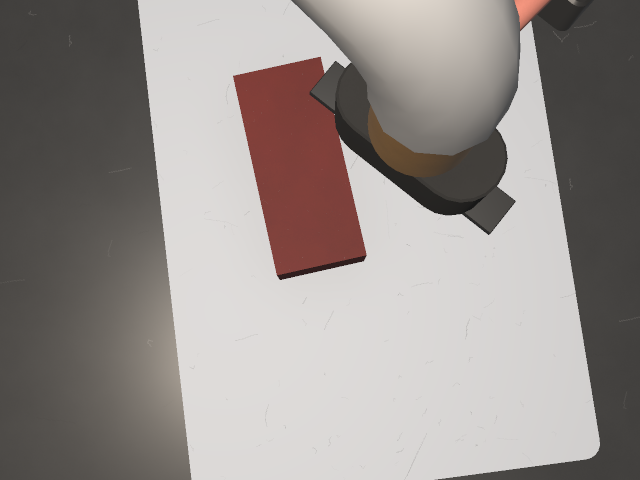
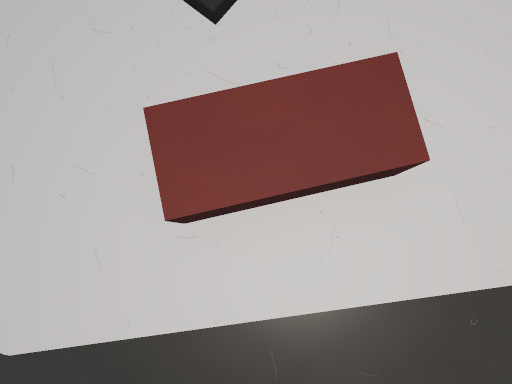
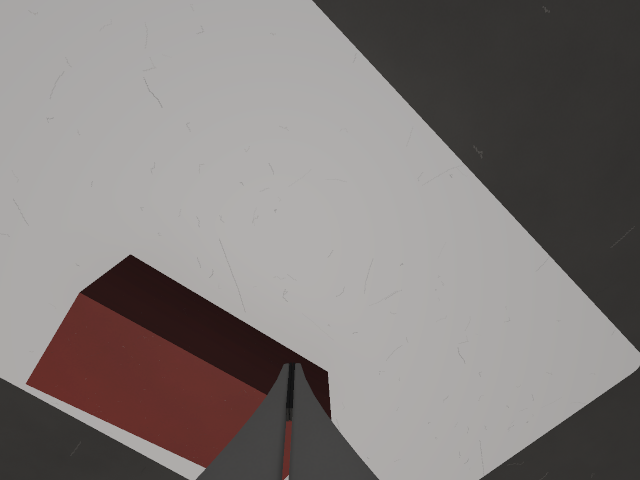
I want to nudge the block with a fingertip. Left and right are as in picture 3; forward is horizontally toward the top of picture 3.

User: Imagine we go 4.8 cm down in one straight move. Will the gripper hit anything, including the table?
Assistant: No.
